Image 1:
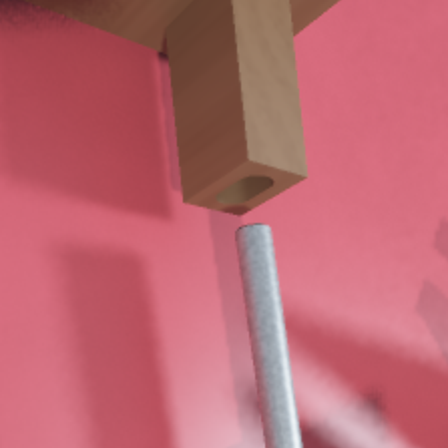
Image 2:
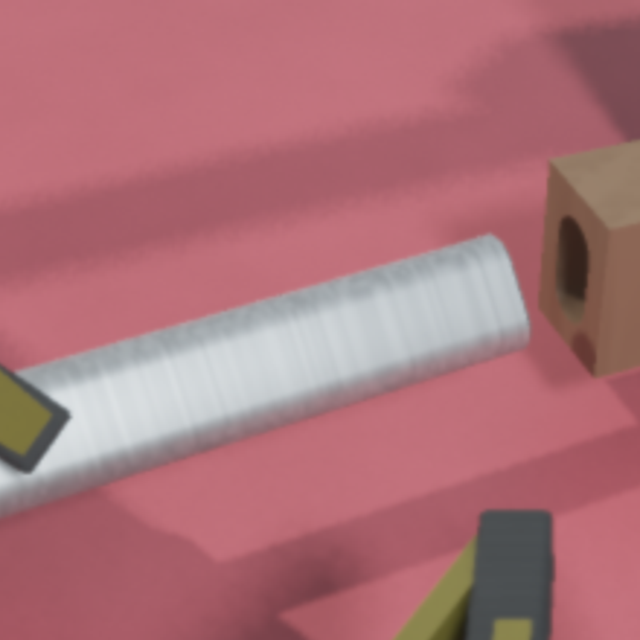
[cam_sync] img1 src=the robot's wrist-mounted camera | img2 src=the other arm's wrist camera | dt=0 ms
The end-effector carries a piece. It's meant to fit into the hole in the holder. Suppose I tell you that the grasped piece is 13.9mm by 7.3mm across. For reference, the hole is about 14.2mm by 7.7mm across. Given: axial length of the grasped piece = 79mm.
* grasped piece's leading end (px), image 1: [253, 233]
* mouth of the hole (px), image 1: [244, 190]
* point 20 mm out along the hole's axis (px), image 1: [254, 288]
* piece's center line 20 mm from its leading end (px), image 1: [267, 332]
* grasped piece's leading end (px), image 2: [509, 291]
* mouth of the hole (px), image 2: [571, 270]
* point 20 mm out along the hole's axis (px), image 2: [416, 308]
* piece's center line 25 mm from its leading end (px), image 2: [312, 351]
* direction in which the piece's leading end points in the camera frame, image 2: [0.84, -0.32, 0.44]
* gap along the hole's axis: 9 mm
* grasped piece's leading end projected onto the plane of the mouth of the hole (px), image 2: [575, 275]
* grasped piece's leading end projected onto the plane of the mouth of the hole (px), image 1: [248, 191]
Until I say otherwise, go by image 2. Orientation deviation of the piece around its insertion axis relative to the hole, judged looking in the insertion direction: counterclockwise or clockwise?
counterclockwise
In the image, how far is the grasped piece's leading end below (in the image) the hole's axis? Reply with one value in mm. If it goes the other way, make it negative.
1
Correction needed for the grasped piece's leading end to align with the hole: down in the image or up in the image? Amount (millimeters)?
1 mm up
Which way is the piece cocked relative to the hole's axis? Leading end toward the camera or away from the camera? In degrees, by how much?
2 deg away
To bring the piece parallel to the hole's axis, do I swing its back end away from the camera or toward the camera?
away
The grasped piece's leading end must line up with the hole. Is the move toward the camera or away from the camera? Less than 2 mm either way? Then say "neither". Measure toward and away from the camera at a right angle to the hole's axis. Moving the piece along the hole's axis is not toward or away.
neither
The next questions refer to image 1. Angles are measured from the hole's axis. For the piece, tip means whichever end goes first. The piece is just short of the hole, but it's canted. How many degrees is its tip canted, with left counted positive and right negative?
+2°
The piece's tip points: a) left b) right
a
